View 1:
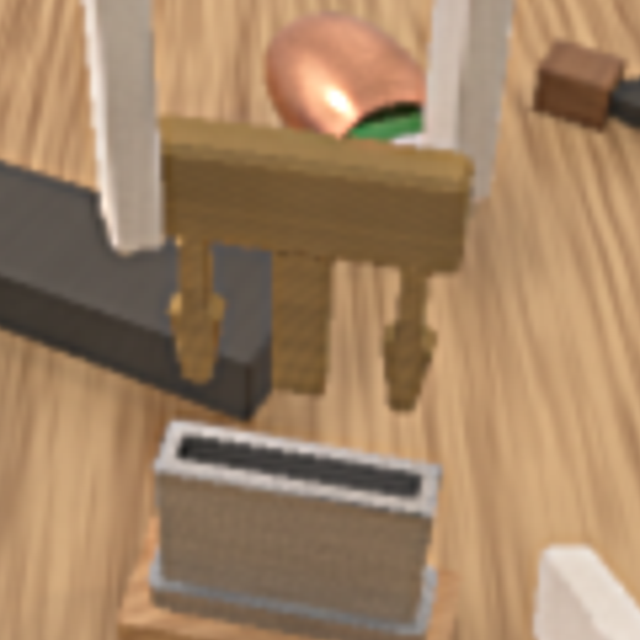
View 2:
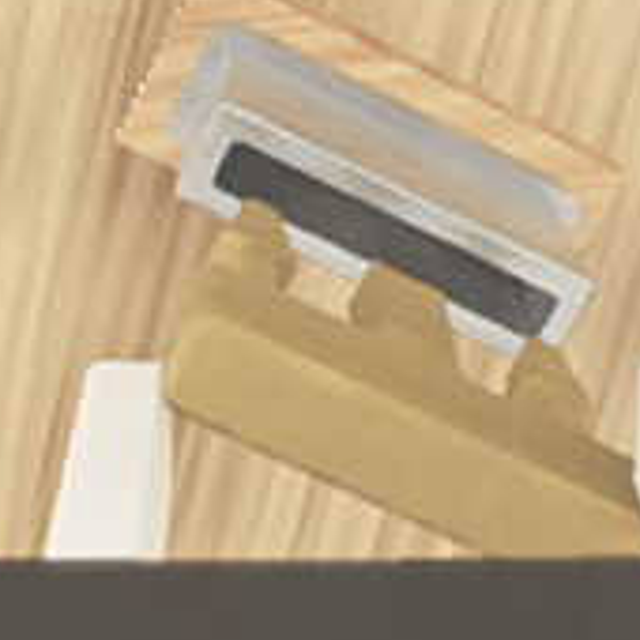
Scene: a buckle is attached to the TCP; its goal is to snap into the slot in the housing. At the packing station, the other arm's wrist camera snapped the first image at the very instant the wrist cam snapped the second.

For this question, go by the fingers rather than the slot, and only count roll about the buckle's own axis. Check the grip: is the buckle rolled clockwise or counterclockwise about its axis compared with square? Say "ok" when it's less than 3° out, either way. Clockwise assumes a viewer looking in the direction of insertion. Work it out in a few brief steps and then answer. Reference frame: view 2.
Across its leading end, its midline runs from [234, 219] to [550, 372]
Square in the fingers, that would run from [216, 297] to [573, 297]
So it's rolled about 27° clockwise
=> clockwise

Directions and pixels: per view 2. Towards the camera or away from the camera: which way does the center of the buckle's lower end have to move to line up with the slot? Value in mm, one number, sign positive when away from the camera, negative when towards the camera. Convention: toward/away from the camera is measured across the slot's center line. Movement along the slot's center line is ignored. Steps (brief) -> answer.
View 2: leading end at [395, 297], slot at [387, 242]
View 1: leading end at [300, 384], slot at [298, 466]
Let g be the gap along the axis, d the offset away from view 2's camera, and s the offset to the right in view 2
s ≈ -0.2 mm
In view 2 it looks 4.9 mm out along the axis: 0.3 g + 0.95 d = 4.9
In view 1 it looks 11.1 mm out along the axis: 0.67 g - 0.66 d + 0.35 s = 11.1
Solving: g = 16.6 mm, d = -0.1 mm
=> 0.1

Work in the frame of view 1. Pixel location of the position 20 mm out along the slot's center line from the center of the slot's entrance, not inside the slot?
[302, 365]

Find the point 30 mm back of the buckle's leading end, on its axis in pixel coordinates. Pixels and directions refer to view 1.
[305, 207]

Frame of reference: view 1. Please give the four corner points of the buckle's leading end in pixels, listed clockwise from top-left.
[191, 354], [418, 390], [413, 415], [182, 378]

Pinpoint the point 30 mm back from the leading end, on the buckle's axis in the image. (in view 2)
[416, 427]

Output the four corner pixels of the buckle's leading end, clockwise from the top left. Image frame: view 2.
[247, 196], [563, 350], [538, 395], [222, 243]

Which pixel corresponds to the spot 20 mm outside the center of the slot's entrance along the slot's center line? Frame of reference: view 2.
[400, 311]

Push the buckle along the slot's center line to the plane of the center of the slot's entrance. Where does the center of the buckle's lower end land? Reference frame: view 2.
[385, 241]

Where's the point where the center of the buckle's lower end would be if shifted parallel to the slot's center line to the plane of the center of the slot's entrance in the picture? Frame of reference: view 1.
[297, 466]
